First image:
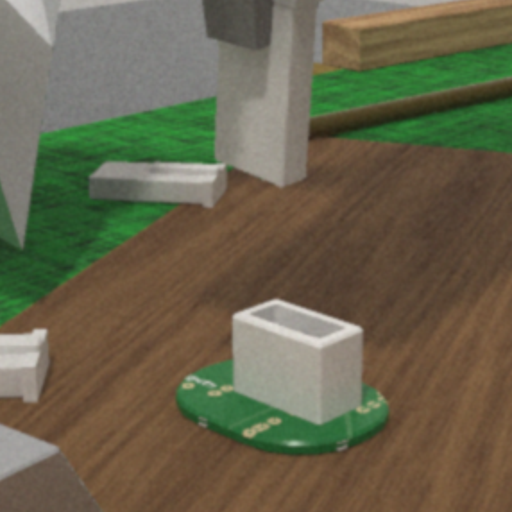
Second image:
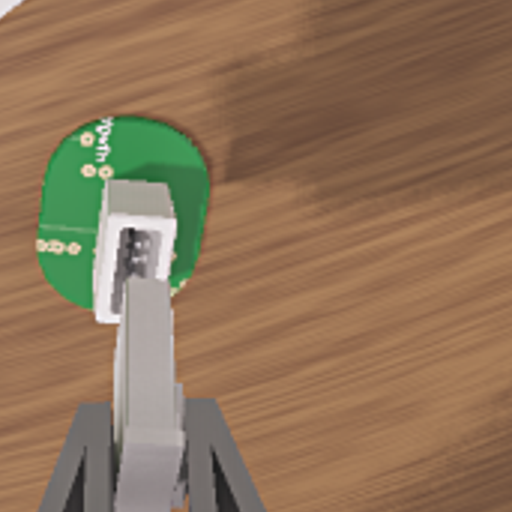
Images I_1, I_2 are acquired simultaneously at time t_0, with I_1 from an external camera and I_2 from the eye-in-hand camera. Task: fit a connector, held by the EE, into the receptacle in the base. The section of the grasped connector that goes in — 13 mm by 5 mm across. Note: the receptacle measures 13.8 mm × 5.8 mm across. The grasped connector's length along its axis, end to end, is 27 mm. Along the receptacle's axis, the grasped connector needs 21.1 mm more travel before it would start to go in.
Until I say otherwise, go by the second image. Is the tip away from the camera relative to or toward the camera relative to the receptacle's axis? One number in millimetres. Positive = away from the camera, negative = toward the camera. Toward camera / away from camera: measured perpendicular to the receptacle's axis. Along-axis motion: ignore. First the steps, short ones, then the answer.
The second image: tip at (141, 320), receptacle at (135, 273)
The first image: tip at (259, 169), receptacle at (296, 320)
Let g be the gap along the axis, d the offset away from the second image's camera, and s the offset to the right in the second image
s ≈ -0.1 mm
In the second image it looks 5.6 mm out along the axis: 0.5 g + 0.87 d = 5.6
In the first image it looks 20.7 mm out along the axis: 0.93 g - 0.18 d + 0.32 s = 20.7
Solving: g = 21.2 mm, d = -5.7 mm
=> -5.7

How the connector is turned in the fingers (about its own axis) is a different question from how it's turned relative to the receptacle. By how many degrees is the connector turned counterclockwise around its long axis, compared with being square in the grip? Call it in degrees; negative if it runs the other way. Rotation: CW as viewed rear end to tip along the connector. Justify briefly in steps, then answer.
Across its tip, its midline runs from (119, 319) to (162, 322)
Square in the fingers, that would run from (119, 321) to (163, 320)
So it's rolled about 9° clockwise
=> -9

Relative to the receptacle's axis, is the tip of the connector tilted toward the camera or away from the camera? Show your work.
Tip at (141, 320)
20 mm back along its center line: (143, 444)
If it were straight, that would be at (157, 427)
The difference has a component of 16.9 px away from the camera
At about 7.63 px/mm, that's 16.9 / 7.63 = 2.2 mm
Its rear end leans asin(2.2 / 20) = 6° that way, so its tip points toward the camera
=> Toward
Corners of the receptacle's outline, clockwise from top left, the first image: (247, 314), (275, 303), (347, 327), (319, 339)
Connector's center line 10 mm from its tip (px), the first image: (263, 100)
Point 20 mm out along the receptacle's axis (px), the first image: (297, 182)
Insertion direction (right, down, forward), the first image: [-0.01, 0.94, 0.34]
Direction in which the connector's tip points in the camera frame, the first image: [-0.06, 0.89, 0.46]
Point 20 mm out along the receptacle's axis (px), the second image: (147, 355)
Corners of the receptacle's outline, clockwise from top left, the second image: (120, 227), (163, 230), (149, 317), (108, 314)
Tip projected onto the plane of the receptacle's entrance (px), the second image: (129, 236)
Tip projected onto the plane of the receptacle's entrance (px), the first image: (260, 313)
